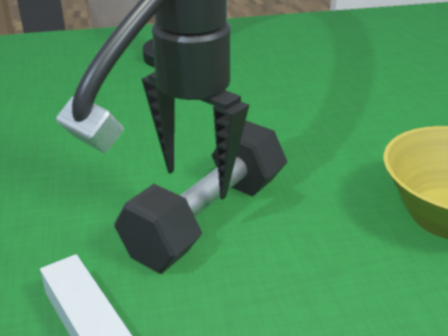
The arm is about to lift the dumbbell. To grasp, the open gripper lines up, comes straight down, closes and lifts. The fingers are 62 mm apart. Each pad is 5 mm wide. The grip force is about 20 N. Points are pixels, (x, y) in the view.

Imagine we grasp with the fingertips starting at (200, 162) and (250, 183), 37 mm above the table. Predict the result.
It slips out of the fingers as they lift.
